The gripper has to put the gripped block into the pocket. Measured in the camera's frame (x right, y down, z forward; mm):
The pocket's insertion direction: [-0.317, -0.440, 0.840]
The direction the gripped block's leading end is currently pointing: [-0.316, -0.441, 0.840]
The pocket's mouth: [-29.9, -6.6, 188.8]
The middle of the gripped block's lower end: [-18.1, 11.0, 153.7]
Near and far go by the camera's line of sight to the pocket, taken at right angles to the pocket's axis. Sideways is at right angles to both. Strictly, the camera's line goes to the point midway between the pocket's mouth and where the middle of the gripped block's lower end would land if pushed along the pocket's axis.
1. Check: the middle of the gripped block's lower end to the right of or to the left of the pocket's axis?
left

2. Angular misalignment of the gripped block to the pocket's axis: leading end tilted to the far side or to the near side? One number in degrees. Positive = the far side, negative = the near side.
0

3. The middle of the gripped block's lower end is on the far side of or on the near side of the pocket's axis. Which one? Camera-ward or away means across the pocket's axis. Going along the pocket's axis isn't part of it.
near side

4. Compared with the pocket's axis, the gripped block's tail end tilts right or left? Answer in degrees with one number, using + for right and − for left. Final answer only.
0
